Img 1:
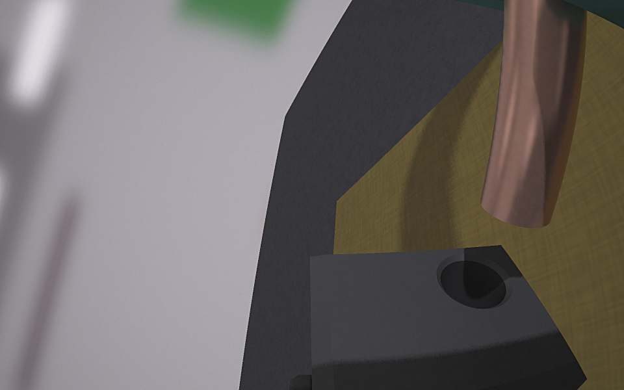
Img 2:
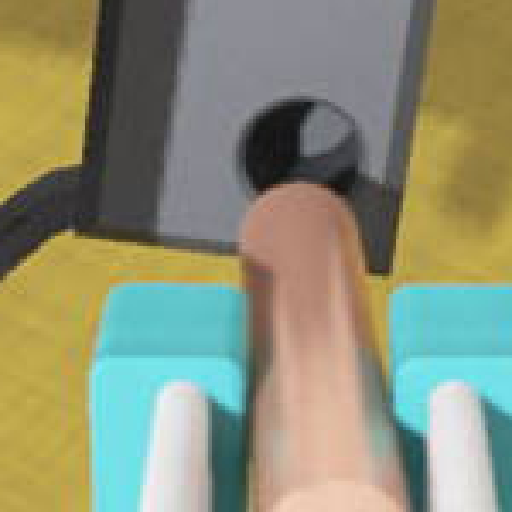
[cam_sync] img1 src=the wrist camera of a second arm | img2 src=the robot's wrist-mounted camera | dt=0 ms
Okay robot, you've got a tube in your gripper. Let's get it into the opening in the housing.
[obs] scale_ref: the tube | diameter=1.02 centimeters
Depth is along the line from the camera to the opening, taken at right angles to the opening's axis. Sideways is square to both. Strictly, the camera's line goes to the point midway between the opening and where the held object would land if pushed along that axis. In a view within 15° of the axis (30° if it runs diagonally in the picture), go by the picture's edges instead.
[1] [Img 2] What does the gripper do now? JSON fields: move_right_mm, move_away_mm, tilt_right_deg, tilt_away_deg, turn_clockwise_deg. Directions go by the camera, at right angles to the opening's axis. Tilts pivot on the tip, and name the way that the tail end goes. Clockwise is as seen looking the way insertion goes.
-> {"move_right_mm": 0.1, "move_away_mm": -3.1, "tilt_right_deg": -3, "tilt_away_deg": -1, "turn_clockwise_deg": 0}

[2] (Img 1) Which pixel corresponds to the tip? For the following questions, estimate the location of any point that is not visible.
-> (516, 208)

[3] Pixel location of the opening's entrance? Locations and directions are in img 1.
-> (475, 279)

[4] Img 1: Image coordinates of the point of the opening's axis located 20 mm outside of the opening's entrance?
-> (513, 148)

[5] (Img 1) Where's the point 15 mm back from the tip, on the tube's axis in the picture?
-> (539, 94)

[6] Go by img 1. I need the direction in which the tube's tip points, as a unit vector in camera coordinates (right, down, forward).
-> [0.01, 0.90, 0.43]

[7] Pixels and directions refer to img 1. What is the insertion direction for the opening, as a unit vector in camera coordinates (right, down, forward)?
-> [0.01, 0.88, 0.48]

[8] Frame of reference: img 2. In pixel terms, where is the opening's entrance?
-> (301, 160)

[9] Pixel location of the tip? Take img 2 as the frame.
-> (298, 239)

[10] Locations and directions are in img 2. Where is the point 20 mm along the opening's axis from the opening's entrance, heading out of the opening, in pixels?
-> (299, 240)

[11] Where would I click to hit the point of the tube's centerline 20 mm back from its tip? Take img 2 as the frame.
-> (309, 334)

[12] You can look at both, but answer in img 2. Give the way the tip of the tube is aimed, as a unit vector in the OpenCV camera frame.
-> [-0.03, -0.35, 0.94]

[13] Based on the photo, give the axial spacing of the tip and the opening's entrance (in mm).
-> 12

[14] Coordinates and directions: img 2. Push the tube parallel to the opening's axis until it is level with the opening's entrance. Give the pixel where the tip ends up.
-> (299, 193)

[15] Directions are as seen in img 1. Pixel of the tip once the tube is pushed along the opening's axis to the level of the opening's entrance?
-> (492, 275)
